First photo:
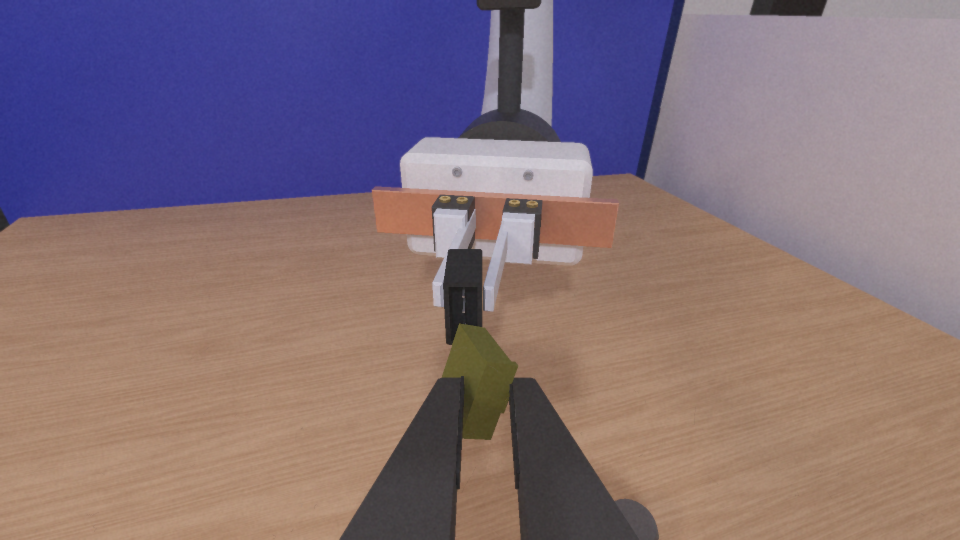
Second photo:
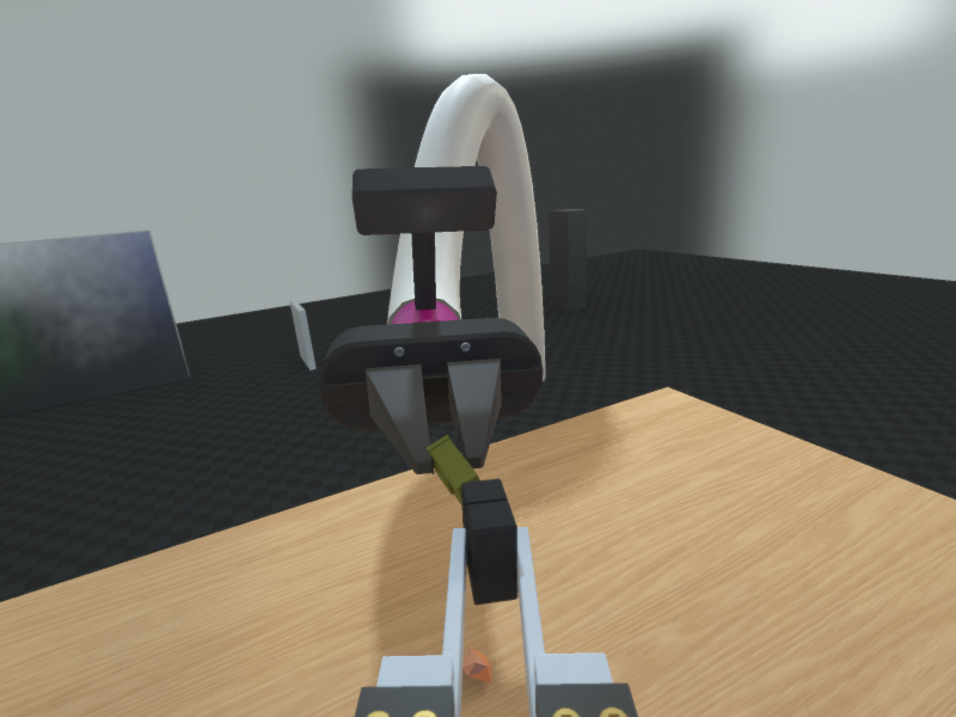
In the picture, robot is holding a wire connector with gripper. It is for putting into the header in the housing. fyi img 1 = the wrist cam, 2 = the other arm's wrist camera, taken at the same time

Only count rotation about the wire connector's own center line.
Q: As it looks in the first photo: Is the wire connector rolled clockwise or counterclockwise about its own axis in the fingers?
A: clockwise

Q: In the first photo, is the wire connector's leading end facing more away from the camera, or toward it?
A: away
